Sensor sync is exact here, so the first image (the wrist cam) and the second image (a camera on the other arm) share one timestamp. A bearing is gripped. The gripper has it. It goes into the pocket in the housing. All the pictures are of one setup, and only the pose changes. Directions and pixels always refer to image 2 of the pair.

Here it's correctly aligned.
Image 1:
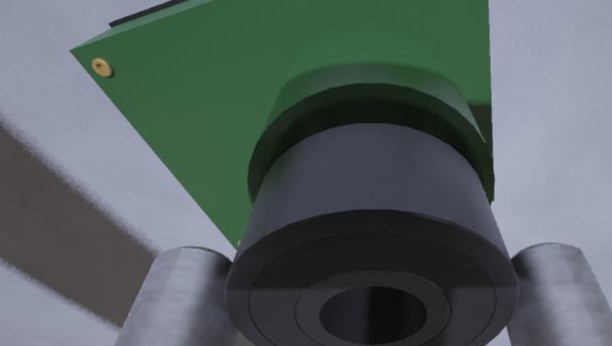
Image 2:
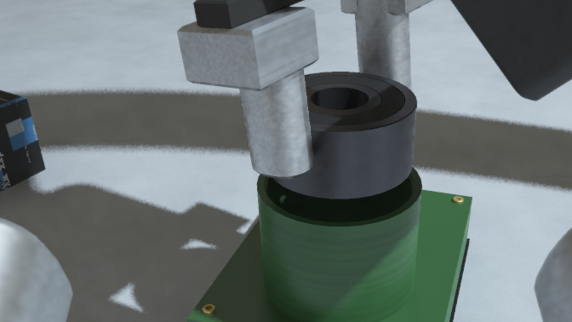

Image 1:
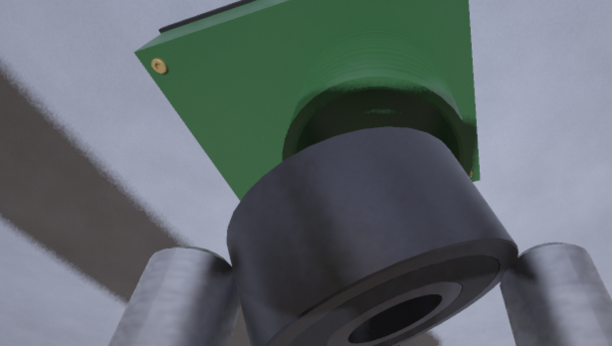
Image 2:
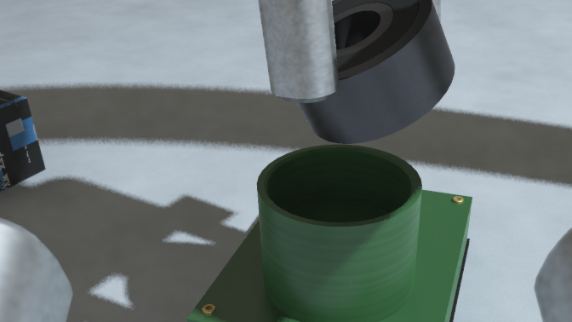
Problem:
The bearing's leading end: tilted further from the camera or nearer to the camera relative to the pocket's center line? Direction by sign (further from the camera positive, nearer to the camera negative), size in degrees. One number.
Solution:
13

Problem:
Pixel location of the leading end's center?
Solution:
(378, 89)

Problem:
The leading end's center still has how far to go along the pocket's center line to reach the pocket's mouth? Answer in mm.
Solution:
31.5 mm
